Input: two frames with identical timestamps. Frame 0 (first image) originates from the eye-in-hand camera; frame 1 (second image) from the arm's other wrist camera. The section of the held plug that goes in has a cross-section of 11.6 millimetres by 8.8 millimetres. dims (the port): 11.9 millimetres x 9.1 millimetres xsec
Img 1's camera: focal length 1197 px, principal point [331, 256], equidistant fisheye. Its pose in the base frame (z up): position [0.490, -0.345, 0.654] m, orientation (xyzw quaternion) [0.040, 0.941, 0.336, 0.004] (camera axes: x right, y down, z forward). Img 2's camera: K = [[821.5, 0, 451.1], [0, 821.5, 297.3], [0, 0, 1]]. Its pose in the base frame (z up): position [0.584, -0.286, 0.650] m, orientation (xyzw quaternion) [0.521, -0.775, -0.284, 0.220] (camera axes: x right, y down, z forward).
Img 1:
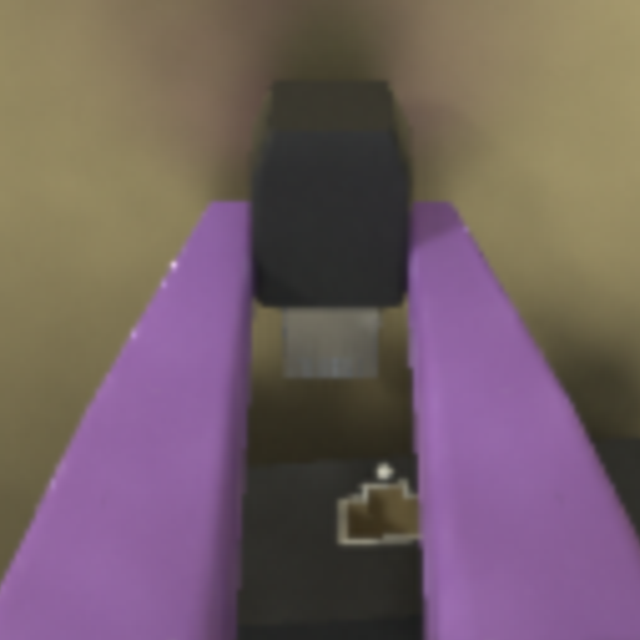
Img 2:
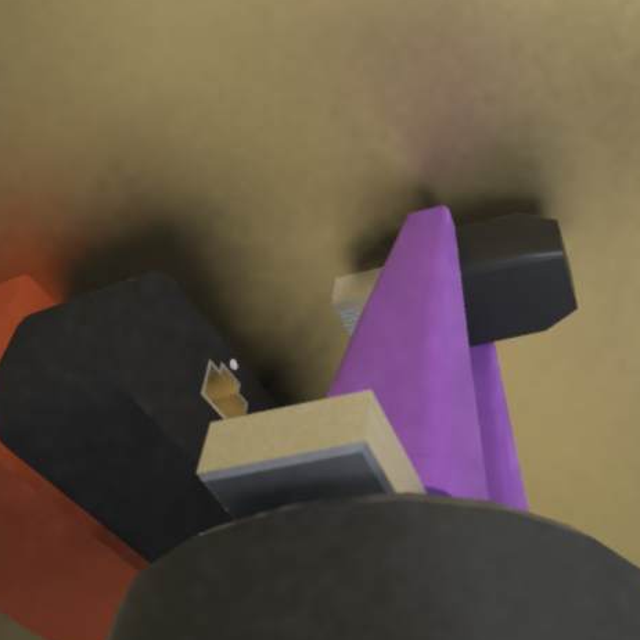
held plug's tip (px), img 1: [331, 360]
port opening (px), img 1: [387, 518]
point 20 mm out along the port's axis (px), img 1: [380, 422]
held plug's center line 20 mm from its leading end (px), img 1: [331, 242]
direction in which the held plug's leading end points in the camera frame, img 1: [0.00, 0.75, 0.66]
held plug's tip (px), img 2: [345, 314]
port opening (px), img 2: [225, 398]
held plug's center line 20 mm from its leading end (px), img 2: [454, 290]
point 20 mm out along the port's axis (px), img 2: [324, 368]
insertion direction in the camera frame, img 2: [-0.93, 0.30, 0.21]
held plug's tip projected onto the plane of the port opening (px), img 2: [213, 357]
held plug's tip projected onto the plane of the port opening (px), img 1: [345, 491]
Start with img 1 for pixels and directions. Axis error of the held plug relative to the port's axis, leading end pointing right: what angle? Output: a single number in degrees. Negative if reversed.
-4
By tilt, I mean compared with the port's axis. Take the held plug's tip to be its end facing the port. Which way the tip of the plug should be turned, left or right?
It should be turned to the right.
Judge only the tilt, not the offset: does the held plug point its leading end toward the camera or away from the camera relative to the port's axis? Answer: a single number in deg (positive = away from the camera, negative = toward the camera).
3
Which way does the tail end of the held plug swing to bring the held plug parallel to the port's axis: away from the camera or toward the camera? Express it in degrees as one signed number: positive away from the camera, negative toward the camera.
3
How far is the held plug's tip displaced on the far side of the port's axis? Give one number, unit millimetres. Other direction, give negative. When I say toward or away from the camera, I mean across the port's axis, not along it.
5.6
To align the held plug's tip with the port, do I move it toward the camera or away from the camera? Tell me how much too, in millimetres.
5.6 mm toward
